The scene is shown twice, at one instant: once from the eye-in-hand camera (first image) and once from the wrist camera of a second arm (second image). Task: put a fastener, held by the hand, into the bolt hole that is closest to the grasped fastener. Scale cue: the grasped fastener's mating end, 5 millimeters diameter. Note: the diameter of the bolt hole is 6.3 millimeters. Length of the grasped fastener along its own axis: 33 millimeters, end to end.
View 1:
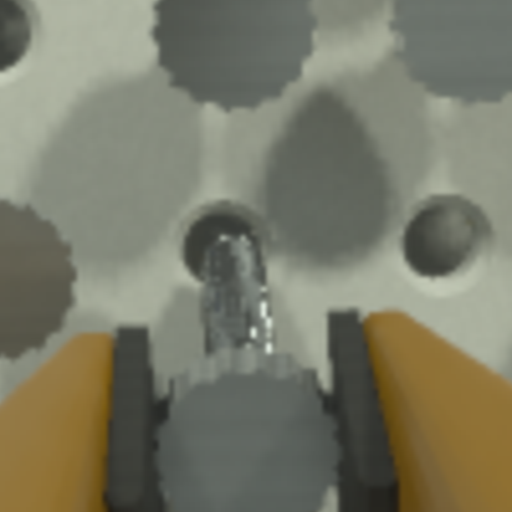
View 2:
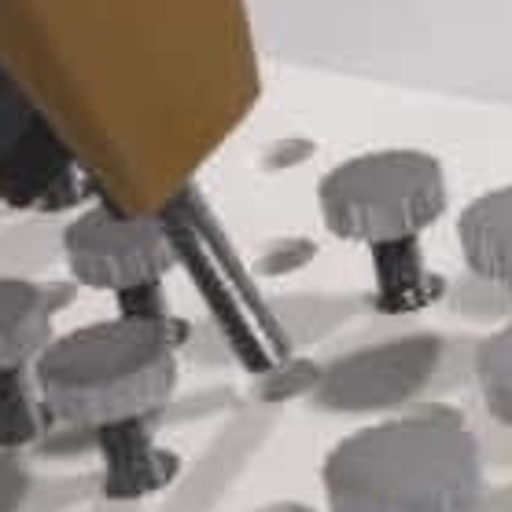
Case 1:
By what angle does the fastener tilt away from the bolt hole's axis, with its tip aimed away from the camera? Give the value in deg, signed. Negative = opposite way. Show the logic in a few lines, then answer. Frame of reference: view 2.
If it were straight, the fastener would be seen about 61° from end-on
It's seen about 57° from end-on
Its tail end leans 61 - 57 = 4° closer to the camera, so its tip points farther from the camera
=> +4
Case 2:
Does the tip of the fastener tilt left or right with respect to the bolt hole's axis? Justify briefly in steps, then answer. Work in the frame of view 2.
Tip at [268, 357]
10 mm back along its center line: [220, 277]
If it were straight, that would be at [244, 263]
The difference has a component of 26.2 px left
At about 11.09 px/mm, that's 26.2 / 11.09 = 2.4 mm
Its tail end leans asin(2.4 / 10) = 14° that way, so its tip points right
=> Right
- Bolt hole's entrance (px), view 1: [222, 252]
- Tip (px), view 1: [233, 264]
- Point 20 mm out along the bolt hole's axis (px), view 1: [250, 286]
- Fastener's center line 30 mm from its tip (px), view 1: [246, 434]
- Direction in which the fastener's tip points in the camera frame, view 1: [0.01, -0.38, 0.92]
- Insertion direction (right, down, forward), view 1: [-0.06, -0.15, 0.99]
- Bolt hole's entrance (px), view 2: [275, 379]
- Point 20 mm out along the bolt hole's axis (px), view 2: [228, 190]
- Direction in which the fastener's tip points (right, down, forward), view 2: [0.48, 0.77, 0.42]
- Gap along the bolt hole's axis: 2.8 mm
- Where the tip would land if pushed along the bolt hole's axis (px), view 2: [274, 383]
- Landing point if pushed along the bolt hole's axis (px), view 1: [229, 260]
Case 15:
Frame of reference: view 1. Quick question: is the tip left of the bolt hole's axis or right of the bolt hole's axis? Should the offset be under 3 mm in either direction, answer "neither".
neither
